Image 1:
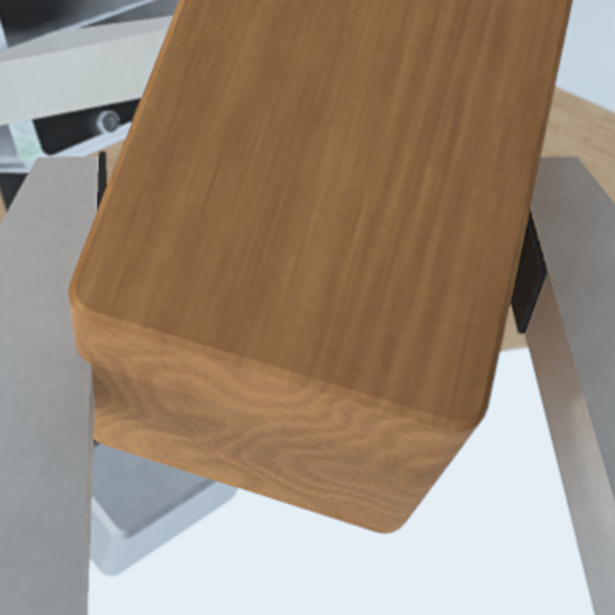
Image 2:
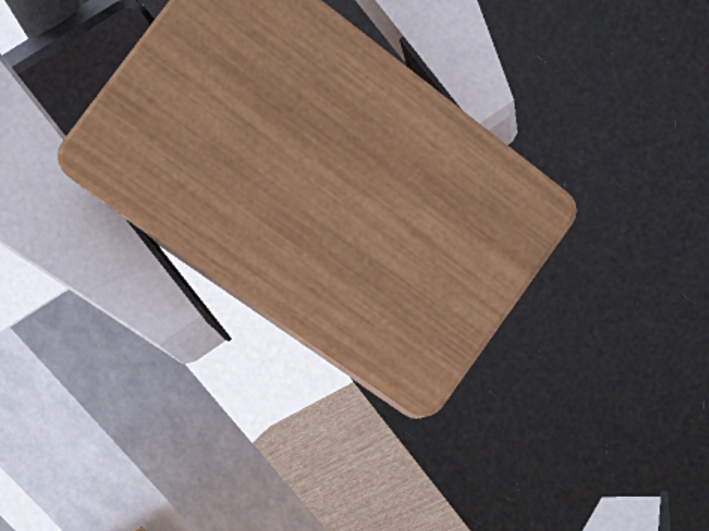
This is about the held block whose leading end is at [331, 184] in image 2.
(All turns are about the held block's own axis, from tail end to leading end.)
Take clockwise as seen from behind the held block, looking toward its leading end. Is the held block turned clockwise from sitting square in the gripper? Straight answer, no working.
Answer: Yes
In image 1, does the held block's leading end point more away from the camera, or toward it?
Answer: Away
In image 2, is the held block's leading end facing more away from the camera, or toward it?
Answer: Toward
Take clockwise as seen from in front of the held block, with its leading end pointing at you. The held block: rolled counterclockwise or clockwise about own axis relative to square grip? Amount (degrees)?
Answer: 18 degrees counterclockwise
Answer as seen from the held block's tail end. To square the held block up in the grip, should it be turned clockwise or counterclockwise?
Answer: Counterclockwise
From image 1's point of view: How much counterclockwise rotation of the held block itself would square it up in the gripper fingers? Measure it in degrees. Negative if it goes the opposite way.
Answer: 18
